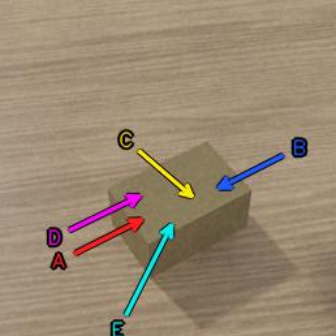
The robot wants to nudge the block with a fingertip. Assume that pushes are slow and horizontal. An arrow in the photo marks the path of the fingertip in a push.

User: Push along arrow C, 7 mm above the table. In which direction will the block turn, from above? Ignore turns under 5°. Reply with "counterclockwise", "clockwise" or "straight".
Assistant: clockwise
